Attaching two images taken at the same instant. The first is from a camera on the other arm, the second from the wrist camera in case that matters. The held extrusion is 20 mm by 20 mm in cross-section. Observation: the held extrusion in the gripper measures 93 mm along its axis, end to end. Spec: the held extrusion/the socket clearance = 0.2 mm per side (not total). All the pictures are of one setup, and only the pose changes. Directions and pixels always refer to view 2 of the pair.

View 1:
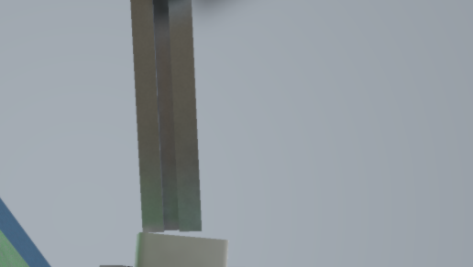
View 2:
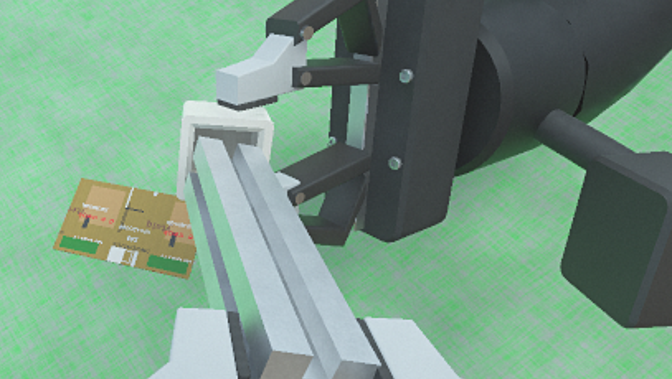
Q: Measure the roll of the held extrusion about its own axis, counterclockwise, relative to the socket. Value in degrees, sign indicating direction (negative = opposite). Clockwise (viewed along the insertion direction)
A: -10

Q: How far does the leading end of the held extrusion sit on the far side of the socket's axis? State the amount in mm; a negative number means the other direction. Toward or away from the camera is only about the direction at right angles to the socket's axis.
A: 1.7

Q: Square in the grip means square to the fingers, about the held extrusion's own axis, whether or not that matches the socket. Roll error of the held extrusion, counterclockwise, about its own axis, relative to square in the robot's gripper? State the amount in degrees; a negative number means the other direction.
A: -10

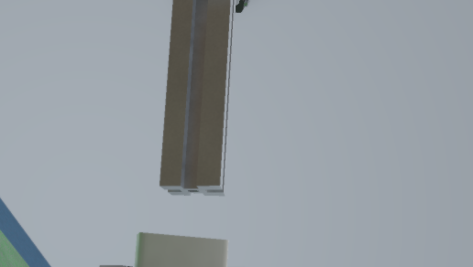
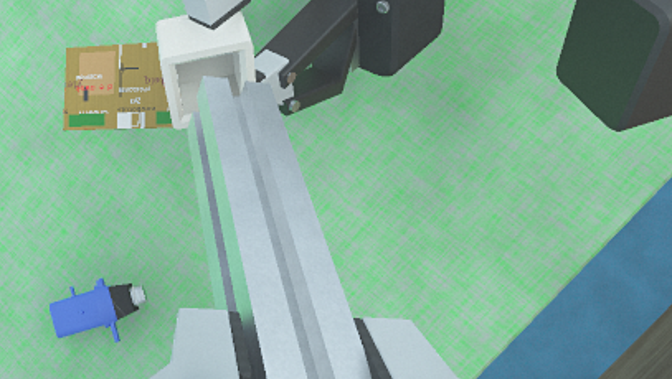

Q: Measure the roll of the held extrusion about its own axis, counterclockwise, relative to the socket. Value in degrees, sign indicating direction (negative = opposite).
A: -21

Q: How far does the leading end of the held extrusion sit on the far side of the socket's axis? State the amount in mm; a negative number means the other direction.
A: -3.9

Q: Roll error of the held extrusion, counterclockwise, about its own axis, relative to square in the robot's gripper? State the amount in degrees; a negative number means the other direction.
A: -8

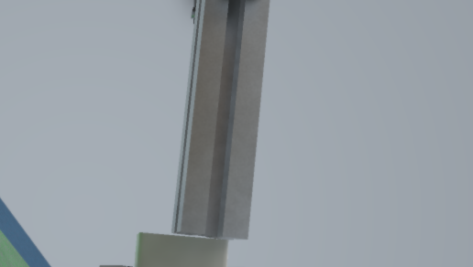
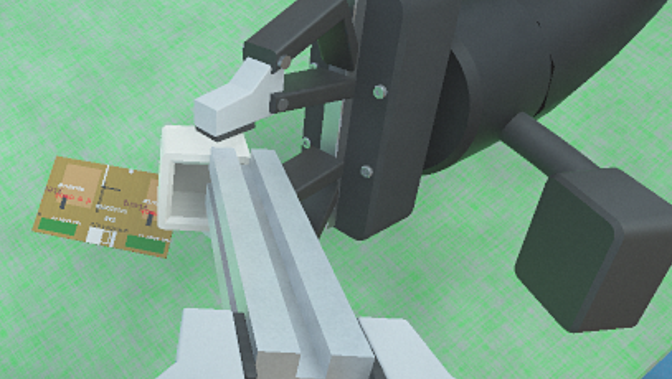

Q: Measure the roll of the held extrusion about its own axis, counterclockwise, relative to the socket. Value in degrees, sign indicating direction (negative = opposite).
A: 0

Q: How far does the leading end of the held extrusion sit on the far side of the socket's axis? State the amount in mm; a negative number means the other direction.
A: -4.4

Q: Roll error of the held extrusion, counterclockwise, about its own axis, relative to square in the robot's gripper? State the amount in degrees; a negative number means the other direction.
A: 0
